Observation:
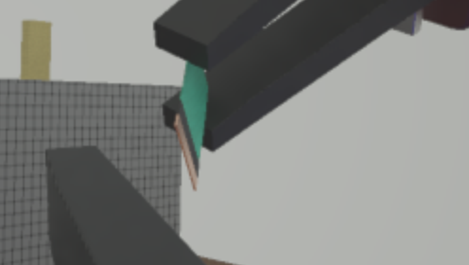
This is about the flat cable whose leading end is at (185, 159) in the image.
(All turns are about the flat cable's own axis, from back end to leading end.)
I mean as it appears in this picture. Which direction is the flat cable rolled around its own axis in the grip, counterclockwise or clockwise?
Counterclockwise
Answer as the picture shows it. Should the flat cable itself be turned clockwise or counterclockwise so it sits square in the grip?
Clockwise
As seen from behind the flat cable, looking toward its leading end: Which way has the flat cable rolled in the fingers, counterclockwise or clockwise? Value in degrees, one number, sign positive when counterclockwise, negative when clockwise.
-9
